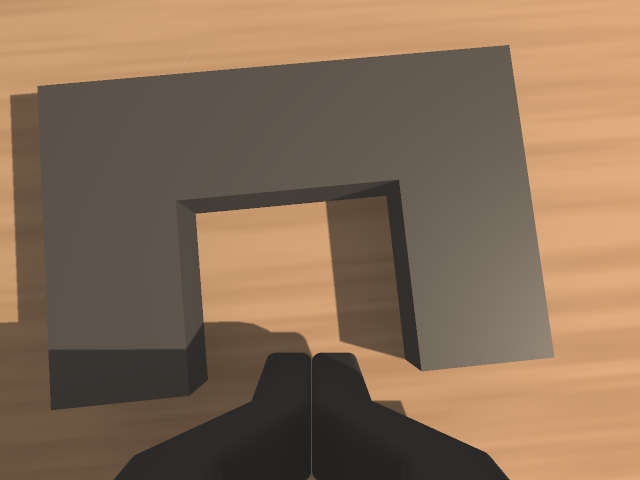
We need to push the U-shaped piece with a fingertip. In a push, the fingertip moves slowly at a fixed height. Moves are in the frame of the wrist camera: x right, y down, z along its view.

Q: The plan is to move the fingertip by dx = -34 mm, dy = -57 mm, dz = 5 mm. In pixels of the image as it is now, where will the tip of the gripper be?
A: [167, 147]

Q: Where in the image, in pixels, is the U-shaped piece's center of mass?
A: [290, 202]

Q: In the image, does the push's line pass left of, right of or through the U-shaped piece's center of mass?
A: Left of it

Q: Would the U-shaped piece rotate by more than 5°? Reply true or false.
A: true
